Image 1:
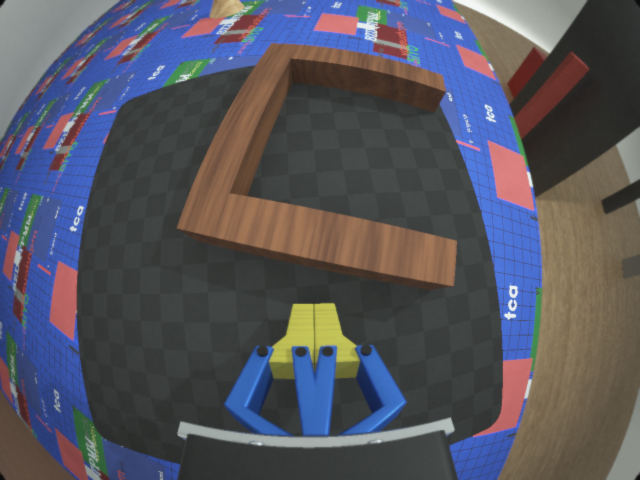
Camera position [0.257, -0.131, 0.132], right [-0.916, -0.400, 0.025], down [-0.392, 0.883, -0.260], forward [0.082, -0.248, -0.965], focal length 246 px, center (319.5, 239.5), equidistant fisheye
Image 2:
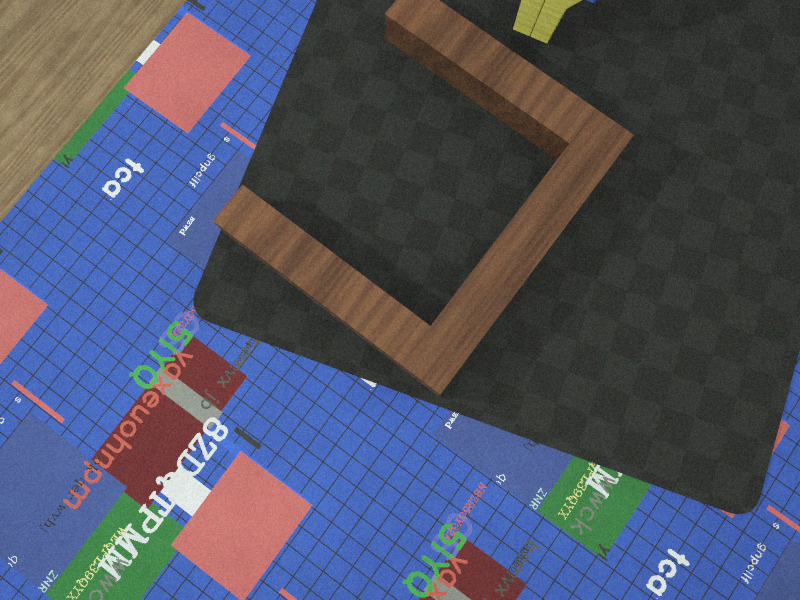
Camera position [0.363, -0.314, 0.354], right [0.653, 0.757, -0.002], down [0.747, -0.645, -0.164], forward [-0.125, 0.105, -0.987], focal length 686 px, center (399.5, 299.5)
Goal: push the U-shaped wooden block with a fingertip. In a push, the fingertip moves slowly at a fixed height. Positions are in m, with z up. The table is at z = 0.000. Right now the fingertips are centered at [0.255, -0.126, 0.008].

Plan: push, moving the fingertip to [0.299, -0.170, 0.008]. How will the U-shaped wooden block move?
It slides, and turns clockwise by about 5° (seen from above).

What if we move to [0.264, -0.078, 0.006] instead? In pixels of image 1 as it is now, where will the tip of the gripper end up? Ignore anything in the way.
[260, 387]

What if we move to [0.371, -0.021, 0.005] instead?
[99, 363]

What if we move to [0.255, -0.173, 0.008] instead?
[349, 231]
